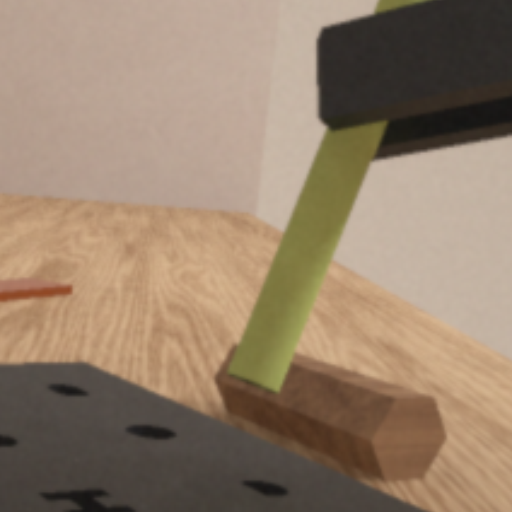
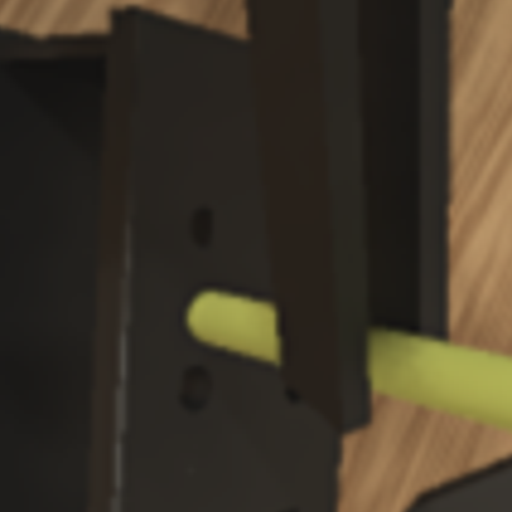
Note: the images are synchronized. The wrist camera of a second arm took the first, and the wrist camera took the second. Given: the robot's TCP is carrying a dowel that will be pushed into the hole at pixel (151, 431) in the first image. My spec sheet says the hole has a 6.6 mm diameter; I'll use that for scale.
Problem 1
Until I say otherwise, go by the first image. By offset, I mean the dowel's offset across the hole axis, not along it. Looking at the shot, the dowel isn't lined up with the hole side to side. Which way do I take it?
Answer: Left
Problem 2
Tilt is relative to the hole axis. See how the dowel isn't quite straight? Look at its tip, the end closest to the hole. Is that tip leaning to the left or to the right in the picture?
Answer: Left
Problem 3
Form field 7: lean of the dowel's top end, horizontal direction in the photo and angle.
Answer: Right, 16°
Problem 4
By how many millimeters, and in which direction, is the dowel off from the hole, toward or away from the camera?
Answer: 4 mm toward the camera
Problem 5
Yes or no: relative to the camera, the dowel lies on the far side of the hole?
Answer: No
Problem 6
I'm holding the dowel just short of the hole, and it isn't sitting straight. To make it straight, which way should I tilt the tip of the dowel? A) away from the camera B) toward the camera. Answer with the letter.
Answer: A
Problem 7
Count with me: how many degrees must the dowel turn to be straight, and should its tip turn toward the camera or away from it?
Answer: 16 degrees, away from the camera.
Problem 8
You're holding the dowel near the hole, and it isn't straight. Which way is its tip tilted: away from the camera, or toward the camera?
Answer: toward
